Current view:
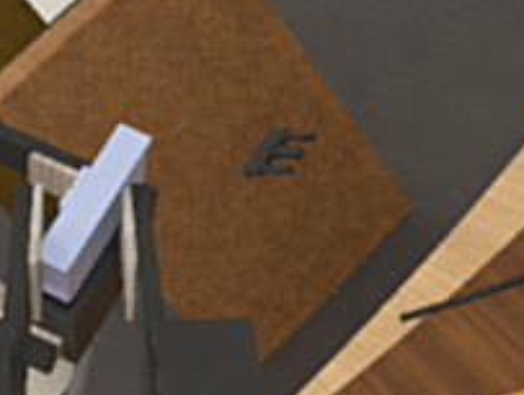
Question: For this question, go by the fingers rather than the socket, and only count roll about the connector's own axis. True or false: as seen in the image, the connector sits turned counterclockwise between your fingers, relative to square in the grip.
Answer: False
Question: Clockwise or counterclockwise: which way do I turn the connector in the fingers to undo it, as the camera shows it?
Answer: counterclockwise
